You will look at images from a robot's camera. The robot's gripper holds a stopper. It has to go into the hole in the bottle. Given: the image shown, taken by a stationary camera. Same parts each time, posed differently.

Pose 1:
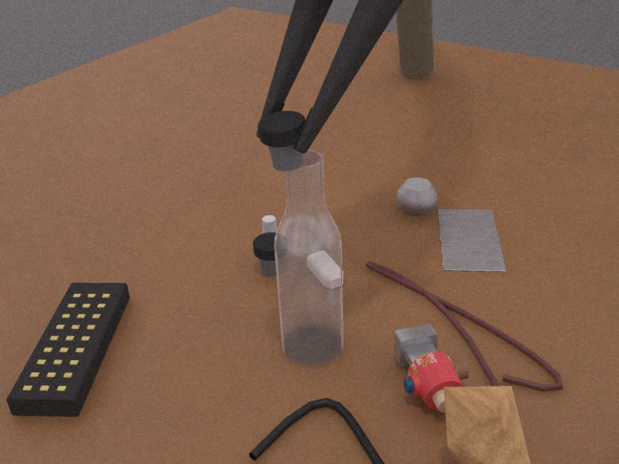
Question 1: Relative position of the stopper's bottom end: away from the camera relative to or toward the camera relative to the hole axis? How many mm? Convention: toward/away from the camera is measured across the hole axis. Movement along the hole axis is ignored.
toward, 9 mm

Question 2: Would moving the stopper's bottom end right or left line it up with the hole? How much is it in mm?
right, 9 mm

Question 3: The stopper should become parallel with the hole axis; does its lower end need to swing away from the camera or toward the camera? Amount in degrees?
toward, 1°
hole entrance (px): (303, 158)
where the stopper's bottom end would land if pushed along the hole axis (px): (288, 165)

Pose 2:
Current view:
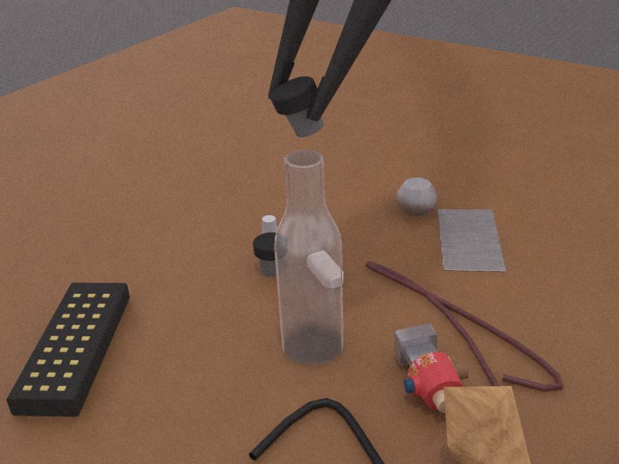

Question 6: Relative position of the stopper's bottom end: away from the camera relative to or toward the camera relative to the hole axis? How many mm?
away, 7 mm

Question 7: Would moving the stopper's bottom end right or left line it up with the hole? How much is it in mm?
left, 4 mm

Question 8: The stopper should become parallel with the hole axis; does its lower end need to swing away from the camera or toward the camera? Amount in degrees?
0°
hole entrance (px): (303, 158)
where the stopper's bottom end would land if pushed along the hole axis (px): (310, 152)

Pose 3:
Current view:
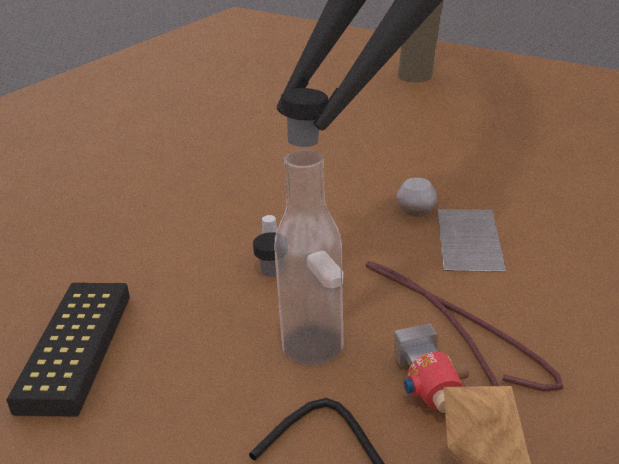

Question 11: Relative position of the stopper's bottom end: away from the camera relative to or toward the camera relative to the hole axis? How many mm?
0 mm

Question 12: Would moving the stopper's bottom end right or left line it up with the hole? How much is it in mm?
0 mm

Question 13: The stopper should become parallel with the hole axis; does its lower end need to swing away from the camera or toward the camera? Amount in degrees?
away, 3°
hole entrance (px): (303, 158)
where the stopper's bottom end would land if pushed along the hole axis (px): (303, 158)

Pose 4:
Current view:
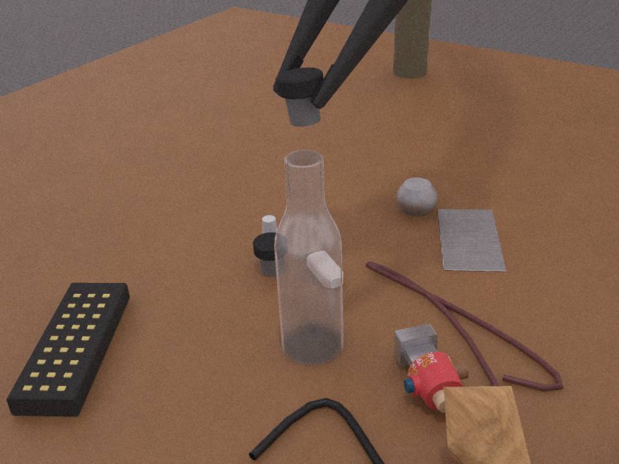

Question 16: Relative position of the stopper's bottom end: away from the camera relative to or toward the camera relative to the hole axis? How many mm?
away, 2 mm

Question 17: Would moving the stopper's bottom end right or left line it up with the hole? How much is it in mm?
left, 2 mm

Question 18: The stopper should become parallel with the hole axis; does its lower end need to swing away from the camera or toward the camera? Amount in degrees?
away, 5°
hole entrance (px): (303, 158)
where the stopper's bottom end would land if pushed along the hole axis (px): (307, 156)

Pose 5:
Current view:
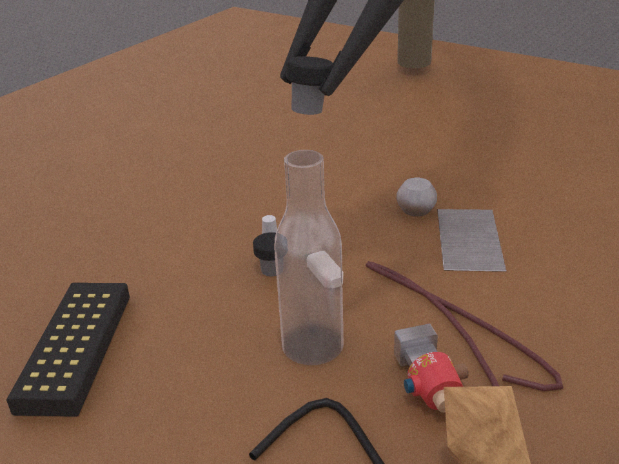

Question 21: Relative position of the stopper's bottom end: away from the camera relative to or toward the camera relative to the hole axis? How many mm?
away, 2 mm

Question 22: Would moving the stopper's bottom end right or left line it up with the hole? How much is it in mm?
left, 3 mm

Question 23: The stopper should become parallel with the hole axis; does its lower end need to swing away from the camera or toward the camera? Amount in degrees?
away, 7°
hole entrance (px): (303, 158)
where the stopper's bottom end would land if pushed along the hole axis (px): (308, 155)

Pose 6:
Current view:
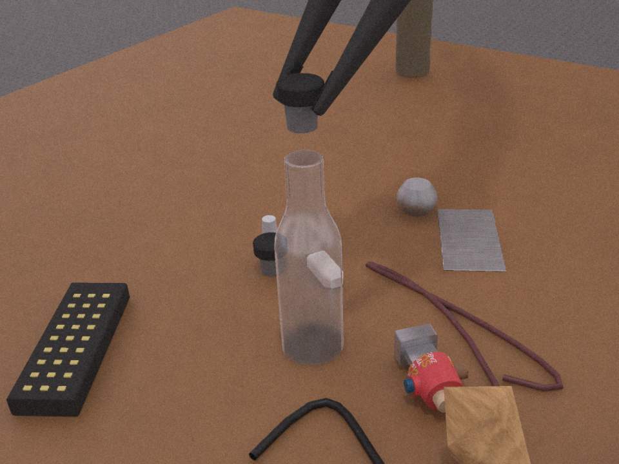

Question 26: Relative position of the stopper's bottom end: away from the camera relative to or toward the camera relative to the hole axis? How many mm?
0 mm

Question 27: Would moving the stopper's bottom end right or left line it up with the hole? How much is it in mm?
0 mm

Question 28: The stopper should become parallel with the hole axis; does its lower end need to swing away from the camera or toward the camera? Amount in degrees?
0°
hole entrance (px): (303, 158)
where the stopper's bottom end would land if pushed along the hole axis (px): (303, 158)

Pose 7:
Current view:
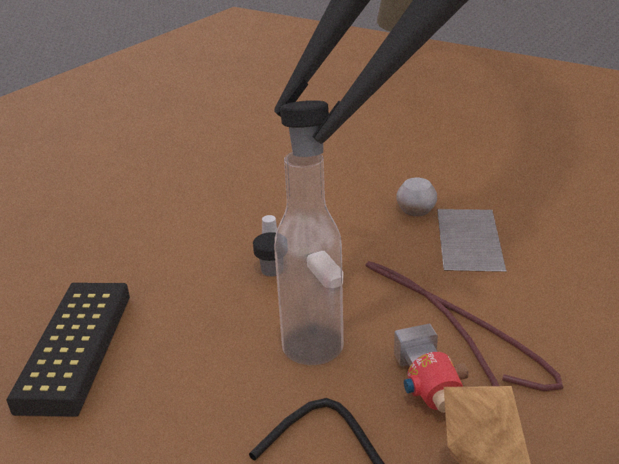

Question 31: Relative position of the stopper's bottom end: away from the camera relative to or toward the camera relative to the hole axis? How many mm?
toward, 11 mm

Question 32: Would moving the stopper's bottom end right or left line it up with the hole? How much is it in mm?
left, 3 mm

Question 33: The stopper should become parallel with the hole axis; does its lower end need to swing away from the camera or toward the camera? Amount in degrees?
away, 13°
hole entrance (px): (303, 158)
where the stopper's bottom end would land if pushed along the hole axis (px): (308, 166)

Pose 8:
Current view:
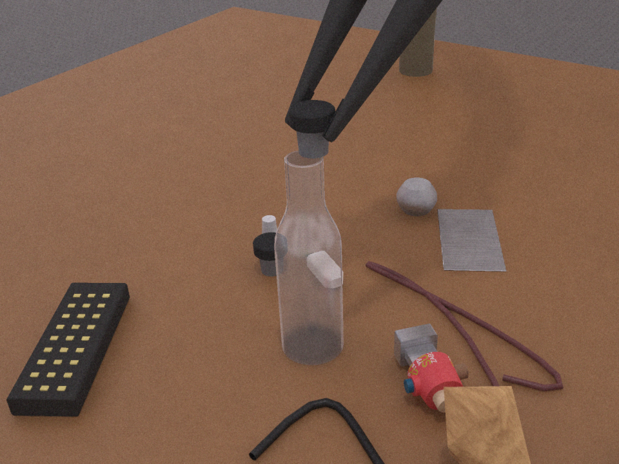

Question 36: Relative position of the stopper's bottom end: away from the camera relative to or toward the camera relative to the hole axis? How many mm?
away, 4 mm

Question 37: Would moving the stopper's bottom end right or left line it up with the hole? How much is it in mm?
left, 6 mm

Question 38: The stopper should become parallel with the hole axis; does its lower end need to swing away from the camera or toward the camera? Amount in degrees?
away, 1°
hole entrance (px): (303, 158)
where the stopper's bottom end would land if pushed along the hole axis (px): (313, 154)
